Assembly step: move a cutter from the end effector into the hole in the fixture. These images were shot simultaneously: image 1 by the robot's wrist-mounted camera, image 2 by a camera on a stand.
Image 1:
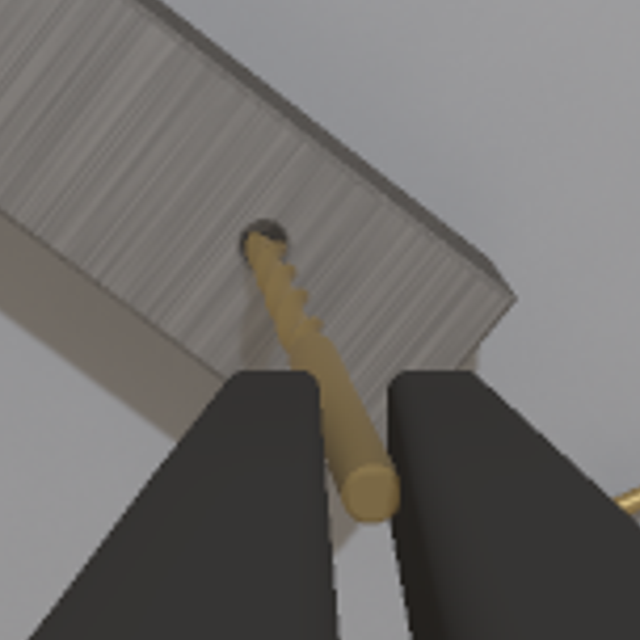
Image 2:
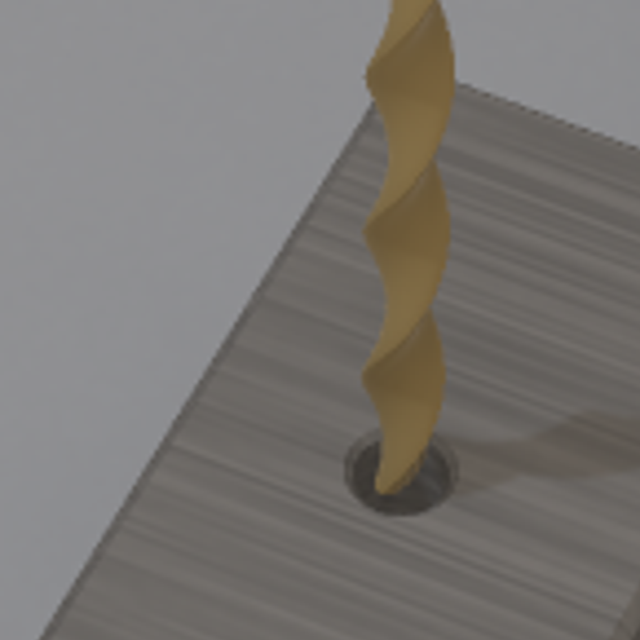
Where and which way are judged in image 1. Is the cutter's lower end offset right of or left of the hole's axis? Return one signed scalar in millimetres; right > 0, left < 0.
0
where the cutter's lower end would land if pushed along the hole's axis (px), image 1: (264, 246)
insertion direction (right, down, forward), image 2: [0.03, 0.52, 0.85]
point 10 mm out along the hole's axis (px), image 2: (406, 310)
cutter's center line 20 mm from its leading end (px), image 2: (409, 106)
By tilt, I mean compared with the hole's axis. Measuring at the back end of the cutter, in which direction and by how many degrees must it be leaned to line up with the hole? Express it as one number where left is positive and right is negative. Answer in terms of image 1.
+3°
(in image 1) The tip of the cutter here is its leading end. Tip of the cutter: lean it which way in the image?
Right
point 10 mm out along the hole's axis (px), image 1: (268, 273)
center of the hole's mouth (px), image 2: (401, 470)
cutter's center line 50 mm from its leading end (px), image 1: (345, 433)
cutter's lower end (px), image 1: (264, 246)
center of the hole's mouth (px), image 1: (264, 246)
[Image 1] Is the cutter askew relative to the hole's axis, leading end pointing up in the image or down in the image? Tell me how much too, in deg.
0°
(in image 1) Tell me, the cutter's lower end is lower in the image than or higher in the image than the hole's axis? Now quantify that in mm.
0 mm
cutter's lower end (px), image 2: (400, 466)
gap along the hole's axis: 0 mm
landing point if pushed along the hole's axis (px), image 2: (400, 470)
